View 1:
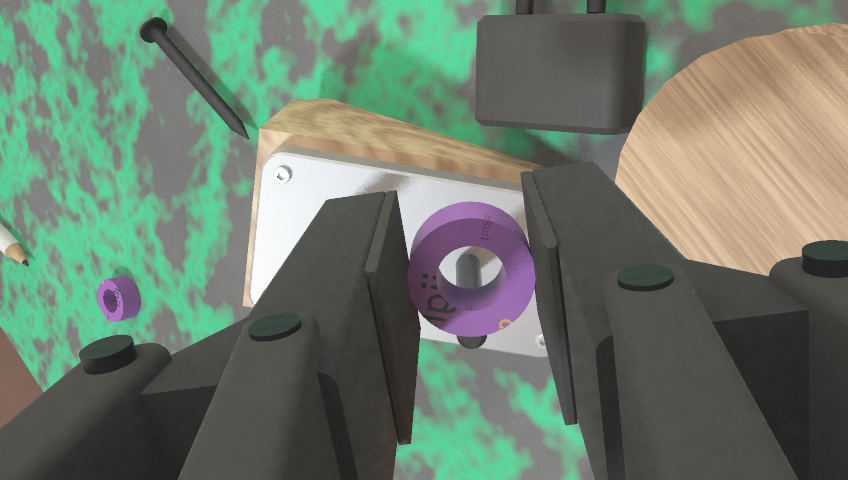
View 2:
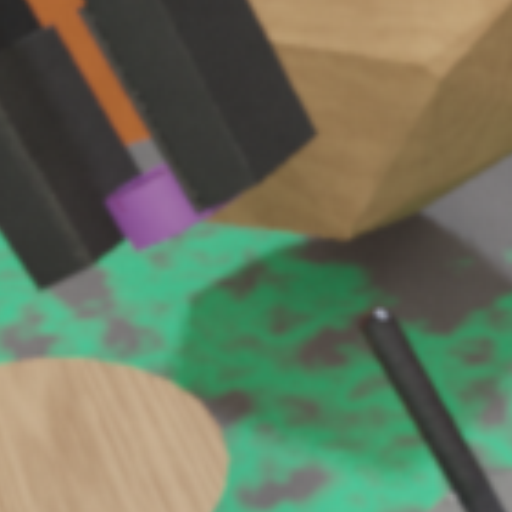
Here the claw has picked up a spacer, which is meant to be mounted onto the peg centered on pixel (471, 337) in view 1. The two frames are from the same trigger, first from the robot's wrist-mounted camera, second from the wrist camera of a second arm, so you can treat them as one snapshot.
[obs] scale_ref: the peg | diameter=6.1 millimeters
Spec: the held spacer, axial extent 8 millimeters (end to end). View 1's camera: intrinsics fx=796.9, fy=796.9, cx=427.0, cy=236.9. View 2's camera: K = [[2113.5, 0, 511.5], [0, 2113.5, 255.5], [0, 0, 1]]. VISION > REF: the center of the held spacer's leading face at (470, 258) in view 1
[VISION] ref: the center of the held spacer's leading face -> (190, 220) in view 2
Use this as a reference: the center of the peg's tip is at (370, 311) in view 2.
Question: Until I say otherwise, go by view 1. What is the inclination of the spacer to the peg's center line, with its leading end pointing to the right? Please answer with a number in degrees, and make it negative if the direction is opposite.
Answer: 0
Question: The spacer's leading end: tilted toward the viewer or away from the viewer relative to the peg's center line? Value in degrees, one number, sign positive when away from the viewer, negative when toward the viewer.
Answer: 0
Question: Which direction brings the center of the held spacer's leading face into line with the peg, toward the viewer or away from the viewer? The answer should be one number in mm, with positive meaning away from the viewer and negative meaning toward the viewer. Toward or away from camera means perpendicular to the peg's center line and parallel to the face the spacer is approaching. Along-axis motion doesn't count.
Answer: 27.9
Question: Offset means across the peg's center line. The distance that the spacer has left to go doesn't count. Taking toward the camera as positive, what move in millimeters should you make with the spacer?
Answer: -27.9 mm
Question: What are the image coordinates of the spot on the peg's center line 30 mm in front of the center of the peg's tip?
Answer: (476, 419)
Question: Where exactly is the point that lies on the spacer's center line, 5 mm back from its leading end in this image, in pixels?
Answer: (470, 270)
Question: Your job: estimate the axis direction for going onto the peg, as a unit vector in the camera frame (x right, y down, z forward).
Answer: [0.03, -0.33, 0.94]
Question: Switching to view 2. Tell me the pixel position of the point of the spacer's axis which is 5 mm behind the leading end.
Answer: (173, 190)
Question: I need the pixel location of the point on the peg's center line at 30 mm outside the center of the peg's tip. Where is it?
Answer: (276, 146)
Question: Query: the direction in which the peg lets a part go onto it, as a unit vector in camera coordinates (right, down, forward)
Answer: [0.48, 0.86, 0.19]
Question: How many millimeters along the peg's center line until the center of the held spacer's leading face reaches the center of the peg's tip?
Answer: 29.1 mm
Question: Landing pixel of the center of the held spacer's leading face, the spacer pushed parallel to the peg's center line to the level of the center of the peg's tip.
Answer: (290, 390)
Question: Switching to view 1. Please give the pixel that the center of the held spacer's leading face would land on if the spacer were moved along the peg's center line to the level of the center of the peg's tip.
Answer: (466, 204)
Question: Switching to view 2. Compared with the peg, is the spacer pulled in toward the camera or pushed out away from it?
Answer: Pulled in
